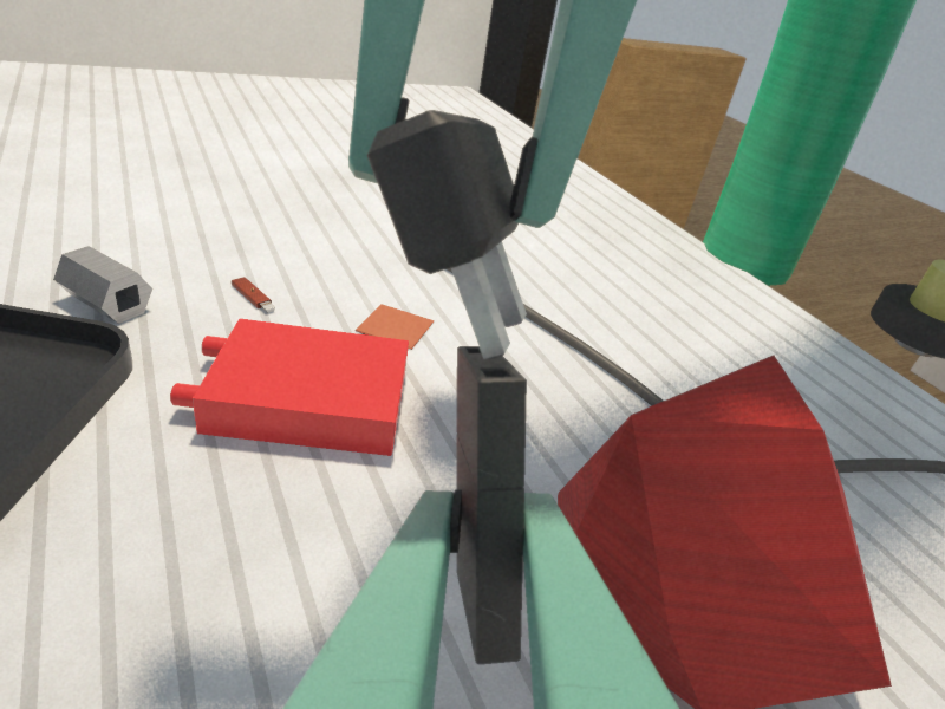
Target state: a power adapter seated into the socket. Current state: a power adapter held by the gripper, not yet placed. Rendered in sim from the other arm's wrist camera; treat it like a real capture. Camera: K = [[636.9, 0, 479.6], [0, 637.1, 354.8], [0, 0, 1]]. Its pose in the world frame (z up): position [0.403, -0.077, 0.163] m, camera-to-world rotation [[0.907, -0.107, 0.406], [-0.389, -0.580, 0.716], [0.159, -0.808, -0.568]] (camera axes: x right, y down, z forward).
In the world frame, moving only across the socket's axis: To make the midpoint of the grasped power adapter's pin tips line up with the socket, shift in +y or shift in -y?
-y

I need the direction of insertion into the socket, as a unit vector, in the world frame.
[-0.04, -0.43, -0.90]

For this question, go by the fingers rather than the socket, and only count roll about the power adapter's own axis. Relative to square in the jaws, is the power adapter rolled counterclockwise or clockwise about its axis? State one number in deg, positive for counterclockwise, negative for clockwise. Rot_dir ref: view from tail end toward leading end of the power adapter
-21

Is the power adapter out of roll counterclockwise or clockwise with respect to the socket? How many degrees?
Clockwise, 21°

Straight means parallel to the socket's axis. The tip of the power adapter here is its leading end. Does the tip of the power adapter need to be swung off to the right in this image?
No.

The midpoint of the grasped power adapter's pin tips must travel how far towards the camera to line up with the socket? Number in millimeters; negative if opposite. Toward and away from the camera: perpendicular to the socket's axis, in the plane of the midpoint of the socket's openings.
+5.6

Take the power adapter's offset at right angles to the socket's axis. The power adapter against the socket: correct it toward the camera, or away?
toward the camera

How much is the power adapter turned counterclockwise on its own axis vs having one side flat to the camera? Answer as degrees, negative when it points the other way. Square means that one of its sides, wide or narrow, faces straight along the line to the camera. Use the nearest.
-14

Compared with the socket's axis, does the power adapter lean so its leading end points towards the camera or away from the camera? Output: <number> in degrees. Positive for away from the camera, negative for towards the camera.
+4

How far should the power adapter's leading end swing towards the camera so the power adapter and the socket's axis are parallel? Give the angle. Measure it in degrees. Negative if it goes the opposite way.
+4

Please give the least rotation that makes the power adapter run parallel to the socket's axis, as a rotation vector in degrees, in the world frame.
[6, 17, -9]

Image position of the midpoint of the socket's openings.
(487, 360)

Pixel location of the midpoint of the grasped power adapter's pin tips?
(508, 336)

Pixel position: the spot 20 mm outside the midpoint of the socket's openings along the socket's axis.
(488, 253)

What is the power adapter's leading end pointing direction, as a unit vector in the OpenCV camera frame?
[0.33, 0.92, 0.23]

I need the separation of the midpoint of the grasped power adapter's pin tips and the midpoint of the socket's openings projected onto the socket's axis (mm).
3.7 mm

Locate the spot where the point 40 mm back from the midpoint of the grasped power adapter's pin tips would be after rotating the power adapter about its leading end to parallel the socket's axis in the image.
(511, 124)

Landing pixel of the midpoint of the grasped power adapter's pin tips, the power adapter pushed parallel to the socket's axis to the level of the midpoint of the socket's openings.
(507, 355)
